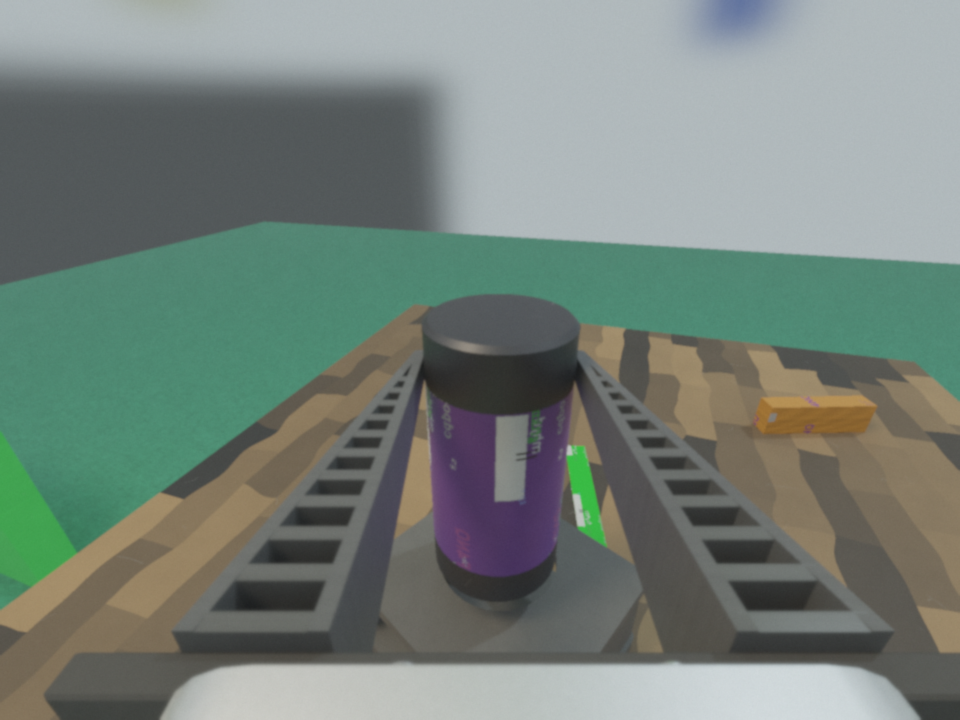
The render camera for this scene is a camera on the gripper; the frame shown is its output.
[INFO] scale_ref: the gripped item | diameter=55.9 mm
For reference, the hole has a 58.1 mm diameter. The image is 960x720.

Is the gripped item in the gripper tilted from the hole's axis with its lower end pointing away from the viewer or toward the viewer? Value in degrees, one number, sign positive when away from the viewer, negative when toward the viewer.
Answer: -1
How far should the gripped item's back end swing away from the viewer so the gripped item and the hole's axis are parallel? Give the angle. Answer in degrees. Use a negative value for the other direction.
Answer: -1
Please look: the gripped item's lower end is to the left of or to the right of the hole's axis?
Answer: left
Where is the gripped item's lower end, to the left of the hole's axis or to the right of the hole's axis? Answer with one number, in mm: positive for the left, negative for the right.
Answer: 1.4
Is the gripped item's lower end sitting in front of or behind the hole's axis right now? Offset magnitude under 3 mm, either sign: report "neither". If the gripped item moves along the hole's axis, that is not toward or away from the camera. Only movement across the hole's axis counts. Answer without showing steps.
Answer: in front
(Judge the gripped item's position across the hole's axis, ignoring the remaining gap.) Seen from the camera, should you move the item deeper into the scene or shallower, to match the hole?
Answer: Deeper
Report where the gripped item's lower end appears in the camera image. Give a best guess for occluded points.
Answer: (495, 549)
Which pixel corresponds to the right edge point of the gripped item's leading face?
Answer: (550, 551)
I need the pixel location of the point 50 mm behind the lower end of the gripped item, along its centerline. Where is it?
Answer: (497, 465)
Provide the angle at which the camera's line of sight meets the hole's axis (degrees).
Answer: 39°
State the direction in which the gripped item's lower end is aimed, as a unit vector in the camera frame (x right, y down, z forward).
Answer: [0.00, 0.90, 0.44]
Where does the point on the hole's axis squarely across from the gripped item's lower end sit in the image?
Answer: (498, 535)
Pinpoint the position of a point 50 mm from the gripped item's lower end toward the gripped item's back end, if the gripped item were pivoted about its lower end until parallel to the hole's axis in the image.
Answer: (495, 466)
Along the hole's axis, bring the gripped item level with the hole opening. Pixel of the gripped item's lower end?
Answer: (495, 569)
